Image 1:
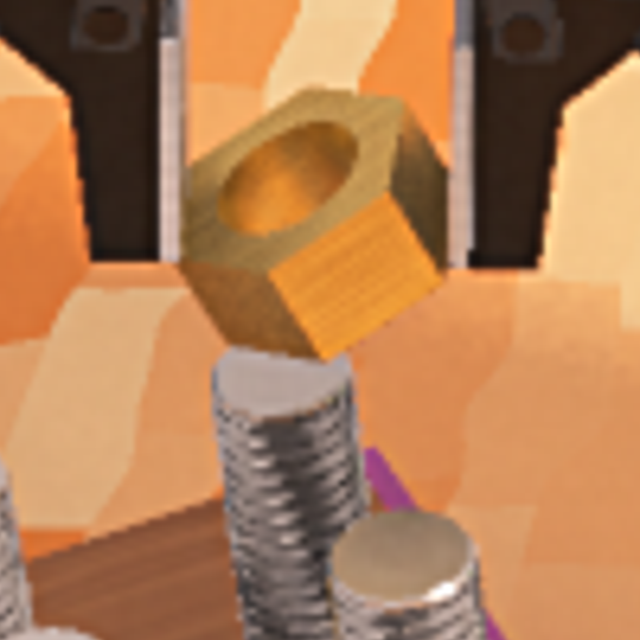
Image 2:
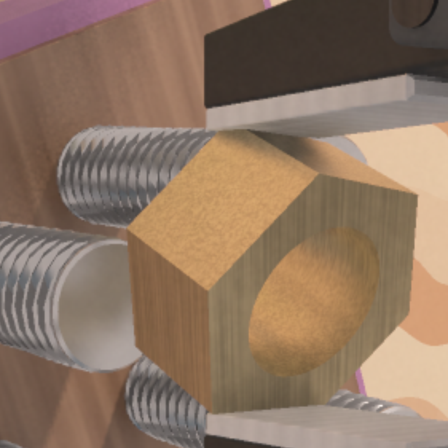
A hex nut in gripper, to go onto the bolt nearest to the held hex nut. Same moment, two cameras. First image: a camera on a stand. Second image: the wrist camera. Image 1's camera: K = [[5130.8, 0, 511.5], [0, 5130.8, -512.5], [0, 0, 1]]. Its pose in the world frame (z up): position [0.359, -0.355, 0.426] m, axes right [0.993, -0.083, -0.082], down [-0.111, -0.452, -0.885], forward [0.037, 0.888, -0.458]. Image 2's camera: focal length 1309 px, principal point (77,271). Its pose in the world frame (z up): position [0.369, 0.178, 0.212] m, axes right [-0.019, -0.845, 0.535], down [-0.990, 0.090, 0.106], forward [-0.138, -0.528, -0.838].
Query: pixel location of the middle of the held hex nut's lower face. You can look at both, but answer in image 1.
(345,268)

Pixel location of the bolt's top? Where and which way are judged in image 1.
(280,369)

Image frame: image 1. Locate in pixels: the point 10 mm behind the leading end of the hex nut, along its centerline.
(302,201)

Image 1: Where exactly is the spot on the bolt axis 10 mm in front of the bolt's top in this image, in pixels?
(270,294)

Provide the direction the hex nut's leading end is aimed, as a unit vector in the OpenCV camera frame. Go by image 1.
[0.43, 0.77, 0.46]

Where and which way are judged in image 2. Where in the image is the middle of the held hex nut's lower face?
(230,242)

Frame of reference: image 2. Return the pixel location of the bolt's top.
(112,307)

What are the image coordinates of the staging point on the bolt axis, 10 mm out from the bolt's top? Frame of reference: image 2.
(163,319)

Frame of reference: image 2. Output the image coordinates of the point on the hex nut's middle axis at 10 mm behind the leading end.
(291,286)

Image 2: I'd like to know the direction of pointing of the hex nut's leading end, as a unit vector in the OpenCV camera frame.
[-0.53, -0.45, 0.72]

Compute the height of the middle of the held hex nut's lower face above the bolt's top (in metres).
0.0155 m

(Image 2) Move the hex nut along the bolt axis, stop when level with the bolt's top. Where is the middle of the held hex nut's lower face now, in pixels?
(144,231)

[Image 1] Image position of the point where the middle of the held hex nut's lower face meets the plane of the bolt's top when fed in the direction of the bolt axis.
(359,386)

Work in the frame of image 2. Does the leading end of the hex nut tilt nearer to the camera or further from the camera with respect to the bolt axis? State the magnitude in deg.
nearer, 7°

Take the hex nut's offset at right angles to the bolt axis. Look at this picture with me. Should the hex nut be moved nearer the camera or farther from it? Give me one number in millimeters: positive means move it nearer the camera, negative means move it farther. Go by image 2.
+2.6 mm

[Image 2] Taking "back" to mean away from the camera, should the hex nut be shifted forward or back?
forward

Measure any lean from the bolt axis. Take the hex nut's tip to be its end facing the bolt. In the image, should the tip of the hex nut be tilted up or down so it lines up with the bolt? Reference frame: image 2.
down

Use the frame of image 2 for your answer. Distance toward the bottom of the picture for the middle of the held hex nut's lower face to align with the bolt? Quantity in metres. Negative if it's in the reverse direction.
0.0092

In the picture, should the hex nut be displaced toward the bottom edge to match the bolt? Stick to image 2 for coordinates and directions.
Yes

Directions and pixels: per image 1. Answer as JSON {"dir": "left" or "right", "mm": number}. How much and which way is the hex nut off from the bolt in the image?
{"dir": "right", "mm": 8.2}

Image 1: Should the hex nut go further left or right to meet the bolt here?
left

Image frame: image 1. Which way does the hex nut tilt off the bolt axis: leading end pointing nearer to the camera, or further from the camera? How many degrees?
further, 1°

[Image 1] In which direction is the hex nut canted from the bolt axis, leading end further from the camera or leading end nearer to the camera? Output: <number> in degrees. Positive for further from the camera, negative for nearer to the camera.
1
